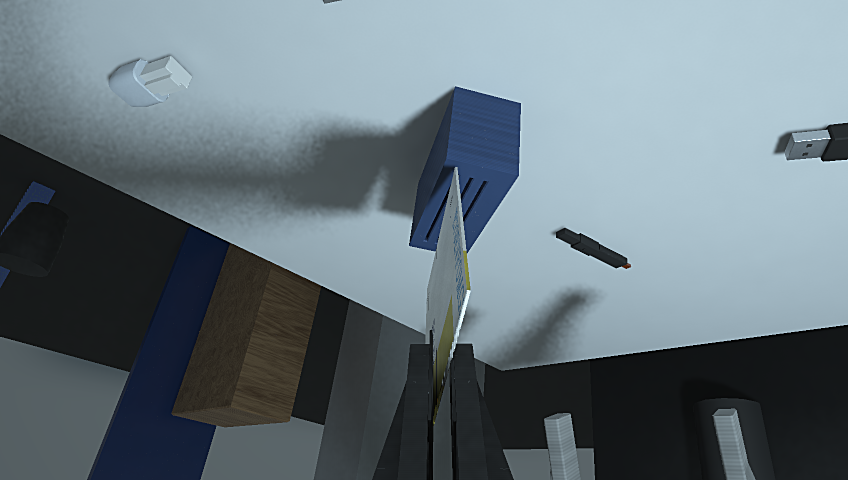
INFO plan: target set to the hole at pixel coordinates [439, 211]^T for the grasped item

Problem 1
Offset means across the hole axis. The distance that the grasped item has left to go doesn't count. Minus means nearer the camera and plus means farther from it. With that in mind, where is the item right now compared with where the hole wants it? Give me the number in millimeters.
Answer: -10.0 mm

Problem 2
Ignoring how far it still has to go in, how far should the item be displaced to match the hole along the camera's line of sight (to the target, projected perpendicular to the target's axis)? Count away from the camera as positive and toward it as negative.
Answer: +10.0 mm

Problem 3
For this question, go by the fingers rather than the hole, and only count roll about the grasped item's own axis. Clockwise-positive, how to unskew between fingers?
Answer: -12°

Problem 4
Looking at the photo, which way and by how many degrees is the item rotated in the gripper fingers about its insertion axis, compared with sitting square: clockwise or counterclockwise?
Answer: clockwise, 12°

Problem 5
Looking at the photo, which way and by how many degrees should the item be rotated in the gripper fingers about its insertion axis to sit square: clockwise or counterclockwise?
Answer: counterclockwise, 12°

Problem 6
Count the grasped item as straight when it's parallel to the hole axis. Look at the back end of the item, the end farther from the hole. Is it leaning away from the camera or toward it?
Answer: Toward it

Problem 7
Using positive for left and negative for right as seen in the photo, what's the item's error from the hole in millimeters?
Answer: -1.6 mm

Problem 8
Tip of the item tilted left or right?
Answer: Left

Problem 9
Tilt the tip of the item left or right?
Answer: Right

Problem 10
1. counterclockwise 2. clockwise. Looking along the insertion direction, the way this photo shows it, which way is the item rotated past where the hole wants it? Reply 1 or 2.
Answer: 1
